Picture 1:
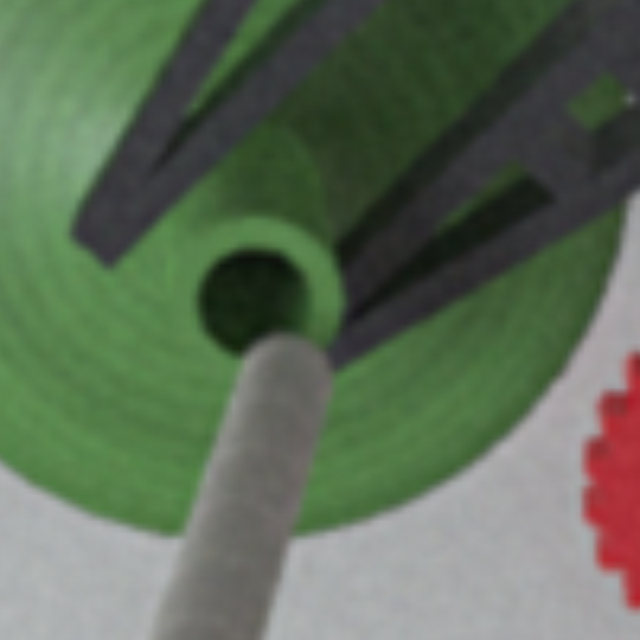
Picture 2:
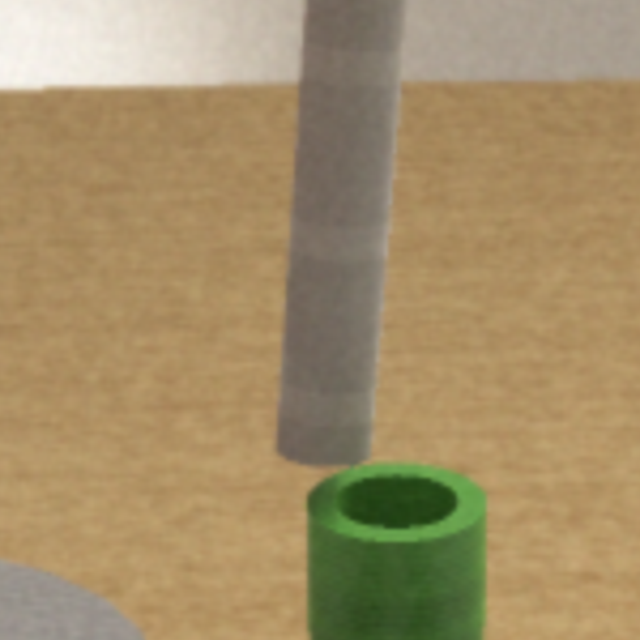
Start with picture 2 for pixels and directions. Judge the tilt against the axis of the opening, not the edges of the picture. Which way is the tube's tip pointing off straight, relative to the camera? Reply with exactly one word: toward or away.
toward
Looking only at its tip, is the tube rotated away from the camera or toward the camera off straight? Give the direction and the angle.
Toward the camera, 5°
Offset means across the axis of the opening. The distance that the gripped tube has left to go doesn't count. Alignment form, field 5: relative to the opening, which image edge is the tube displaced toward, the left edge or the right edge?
Left edge
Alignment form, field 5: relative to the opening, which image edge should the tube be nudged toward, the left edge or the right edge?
Right edge
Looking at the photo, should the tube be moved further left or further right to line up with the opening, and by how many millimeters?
Further right, 5 mm
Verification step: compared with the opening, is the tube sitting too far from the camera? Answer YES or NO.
YES
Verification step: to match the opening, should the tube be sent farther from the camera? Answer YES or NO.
NO
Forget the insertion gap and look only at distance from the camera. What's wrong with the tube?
Too far from the camera.
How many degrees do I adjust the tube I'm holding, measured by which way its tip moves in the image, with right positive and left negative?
5°
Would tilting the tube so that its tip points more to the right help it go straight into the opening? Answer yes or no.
yes
